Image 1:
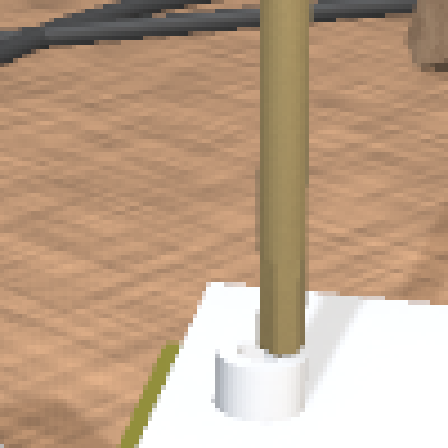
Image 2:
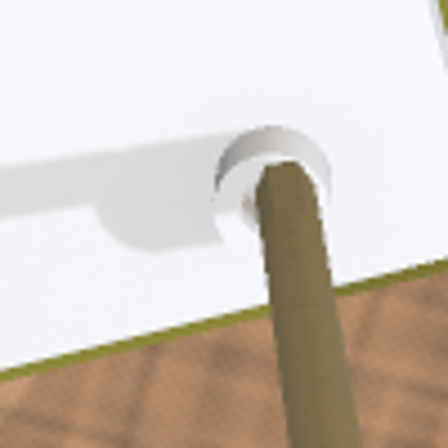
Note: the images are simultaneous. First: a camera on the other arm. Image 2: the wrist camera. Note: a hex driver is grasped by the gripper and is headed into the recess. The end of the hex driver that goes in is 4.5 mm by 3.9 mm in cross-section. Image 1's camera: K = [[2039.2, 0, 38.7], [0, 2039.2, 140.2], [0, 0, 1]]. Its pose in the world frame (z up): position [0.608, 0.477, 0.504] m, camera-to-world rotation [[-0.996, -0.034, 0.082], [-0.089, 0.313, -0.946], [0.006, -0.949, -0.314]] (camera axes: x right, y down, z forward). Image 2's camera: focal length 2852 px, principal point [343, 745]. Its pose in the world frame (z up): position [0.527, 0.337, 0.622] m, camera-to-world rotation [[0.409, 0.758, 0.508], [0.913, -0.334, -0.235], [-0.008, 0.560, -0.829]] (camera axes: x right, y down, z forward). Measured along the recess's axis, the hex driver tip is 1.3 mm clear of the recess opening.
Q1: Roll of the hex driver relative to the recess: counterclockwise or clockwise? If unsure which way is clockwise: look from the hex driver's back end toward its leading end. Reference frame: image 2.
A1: clockwise
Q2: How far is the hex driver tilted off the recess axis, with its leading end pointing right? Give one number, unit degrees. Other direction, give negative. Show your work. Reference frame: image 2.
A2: Leading end at [284, 185]
30 mm back along its center line: [313, 368]
If it were straight, that would be at [272, 368]
The difference has a component of 41.0 px right
At about 15.37 px/mm, that's 41.0 / 15.37 = 2.7 mm
Its back end leans asin(2.7 / 30) = 5° that way, so its leading end points left
So: -5
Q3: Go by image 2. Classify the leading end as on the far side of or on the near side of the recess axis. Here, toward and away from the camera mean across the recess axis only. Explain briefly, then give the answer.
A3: Image 2: leading end at [284, 185], recess at [271, 209]
Image 1: leading end at [281, 347], recess at [261, 350]
Let g be the gap along the axis, d the offset away from image 2's camera, and s the offset to the right in image 2
s ≈ 0.8 mm
In image 2 it looks -1.8 mm out along the axis: 0.4 g + 0.92 d = -1.8
In image 1 it looks 0.5 mm out along the axis: 0.91 g + 0.18 d - 0.36 s = 0.5
Solving: g = 1.4 mm, d = -2.6 mm
So: near side
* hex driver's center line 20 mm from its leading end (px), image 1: [283, 154]
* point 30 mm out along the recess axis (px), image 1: [274, 51]
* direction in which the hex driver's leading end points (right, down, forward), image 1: [0.04, 0.92, 0.39]
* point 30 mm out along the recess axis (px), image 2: [258, 393]
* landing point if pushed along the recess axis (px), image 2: [284, 178]
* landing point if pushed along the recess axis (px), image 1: [281, 360]
